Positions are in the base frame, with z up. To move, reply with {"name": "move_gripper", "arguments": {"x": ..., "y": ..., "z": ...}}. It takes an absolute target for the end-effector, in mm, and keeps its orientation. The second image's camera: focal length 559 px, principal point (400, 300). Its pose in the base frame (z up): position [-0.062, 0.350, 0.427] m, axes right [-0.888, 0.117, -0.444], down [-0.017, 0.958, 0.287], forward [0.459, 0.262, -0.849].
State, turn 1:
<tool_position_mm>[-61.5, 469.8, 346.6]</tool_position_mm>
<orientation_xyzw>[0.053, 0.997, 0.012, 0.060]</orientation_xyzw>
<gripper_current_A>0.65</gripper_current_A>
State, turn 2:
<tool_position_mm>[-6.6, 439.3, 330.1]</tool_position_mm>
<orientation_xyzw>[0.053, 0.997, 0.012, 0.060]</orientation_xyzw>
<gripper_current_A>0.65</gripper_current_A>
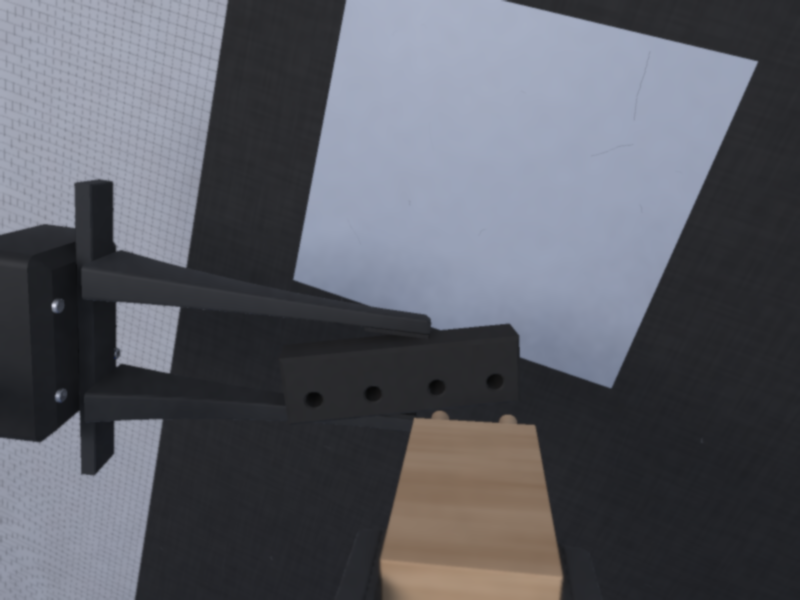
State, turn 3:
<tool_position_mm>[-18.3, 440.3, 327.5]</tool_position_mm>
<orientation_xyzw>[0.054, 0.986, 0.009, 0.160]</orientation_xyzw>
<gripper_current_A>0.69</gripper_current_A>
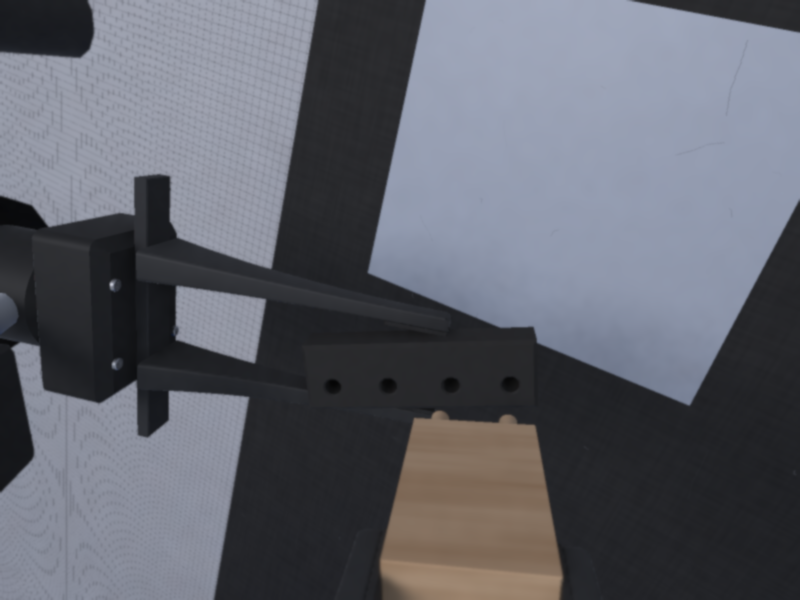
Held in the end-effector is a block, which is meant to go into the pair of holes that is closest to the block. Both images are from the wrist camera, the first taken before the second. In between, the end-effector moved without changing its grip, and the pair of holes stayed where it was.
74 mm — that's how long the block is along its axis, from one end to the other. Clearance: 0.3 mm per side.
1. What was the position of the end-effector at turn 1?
[-61.5, 469.8, 346.6]
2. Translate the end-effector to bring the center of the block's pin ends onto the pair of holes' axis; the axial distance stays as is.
{"name": "move_gripper", "arguments": {"x": -20.3, "y": 440.2, "z": 326.8}}
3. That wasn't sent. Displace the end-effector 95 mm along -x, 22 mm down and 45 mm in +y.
{"name": "move_gripper", "arguments": {"x": -113.3, "y": 485.3, "z": 305.5}}
